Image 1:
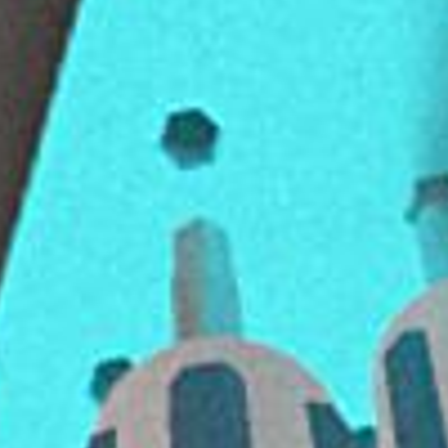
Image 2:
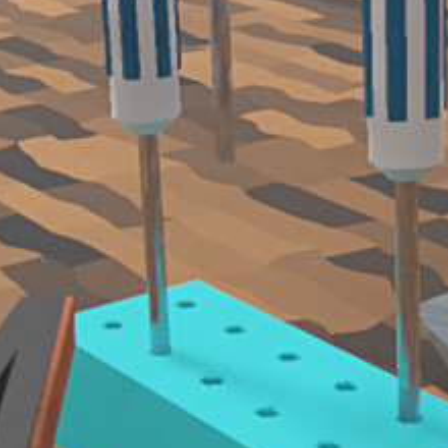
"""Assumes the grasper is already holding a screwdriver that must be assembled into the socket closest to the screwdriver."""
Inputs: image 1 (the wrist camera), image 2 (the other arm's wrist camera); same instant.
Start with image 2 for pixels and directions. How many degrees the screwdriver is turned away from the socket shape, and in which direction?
16.2° counterclockwise
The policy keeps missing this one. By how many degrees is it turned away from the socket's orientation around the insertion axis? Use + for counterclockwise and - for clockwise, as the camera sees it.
16.2°
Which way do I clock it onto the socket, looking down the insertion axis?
Clockwise
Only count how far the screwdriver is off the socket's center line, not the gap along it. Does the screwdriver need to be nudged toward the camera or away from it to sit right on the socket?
Away from it
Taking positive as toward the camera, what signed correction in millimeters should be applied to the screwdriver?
-0.7 mm
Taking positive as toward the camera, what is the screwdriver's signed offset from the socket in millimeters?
+0.7 mm
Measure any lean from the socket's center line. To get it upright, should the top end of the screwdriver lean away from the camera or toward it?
away
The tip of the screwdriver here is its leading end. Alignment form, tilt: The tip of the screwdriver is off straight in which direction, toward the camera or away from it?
The tip is off straight by 1.7° away from the camera.
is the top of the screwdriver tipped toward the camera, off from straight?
yes
